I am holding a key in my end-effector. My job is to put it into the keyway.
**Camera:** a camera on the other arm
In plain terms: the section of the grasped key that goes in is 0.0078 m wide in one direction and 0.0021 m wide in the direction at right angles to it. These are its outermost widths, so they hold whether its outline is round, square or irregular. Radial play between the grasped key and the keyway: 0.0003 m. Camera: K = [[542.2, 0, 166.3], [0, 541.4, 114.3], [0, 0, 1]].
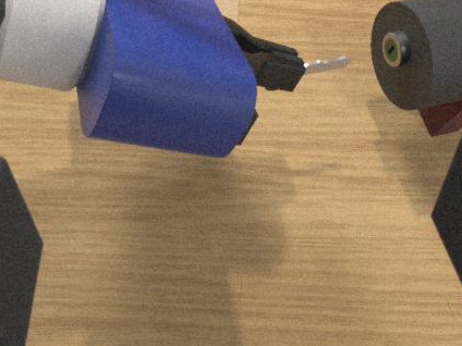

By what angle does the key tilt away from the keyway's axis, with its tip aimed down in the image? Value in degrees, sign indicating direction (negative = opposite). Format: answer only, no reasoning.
0
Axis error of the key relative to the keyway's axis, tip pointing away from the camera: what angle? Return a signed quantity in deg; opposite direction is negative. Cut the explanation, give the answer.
-1
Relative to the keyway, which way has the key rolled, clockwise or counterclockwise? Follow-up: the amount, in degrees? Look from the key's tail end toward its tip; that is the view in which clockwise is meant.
Unclear from this view: somewhere between 8° counterclockwise and 44° counterclockwise. I'd look again from closer, or from another side.
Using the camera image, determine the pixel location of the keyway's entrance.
(391, 50)
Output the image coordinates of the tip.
(349, 59)
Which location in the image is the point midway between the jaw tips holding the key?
(291, 69)
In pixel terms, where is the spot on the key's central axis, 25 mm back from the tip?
(307, 68)
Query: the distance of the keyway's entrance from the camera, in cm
33.8 cm
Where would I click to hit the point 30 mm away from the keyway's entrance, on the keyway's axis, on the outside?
(341, 59)
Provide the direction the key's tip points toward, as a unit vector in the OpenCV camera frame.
[0.98, -0.19, 0.09]
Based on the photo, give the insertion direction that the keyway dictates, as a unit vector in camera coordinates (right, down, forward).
[0.98, -0.19, 0.10]
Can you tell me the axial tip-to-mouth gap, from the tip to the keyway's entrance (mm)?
25 mm
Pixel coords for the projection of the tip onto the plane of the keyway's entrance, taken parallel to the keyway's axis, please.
(389, 52)
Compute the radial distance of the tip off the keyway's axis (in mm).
2 mm
